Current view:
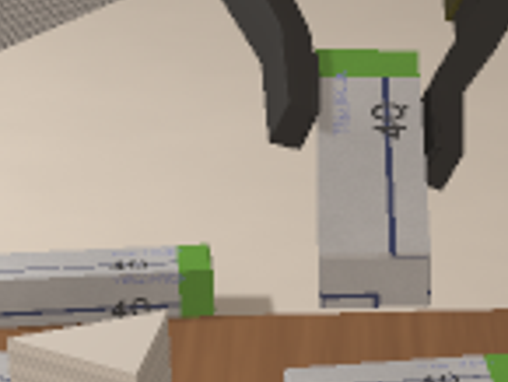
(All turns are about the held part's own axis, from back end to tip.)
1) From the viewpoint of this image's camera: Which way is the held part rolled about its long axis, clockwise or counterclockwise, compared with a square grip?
Counterclockwise
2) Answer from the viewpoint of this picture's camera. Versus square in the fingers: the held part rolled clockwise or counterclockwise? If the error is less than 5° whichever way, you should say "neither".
Counterclockwise
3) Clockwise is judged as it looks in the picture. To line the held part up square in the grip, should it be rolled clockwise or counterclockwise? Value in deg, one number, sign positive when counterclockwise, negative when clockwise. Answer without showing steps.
-22
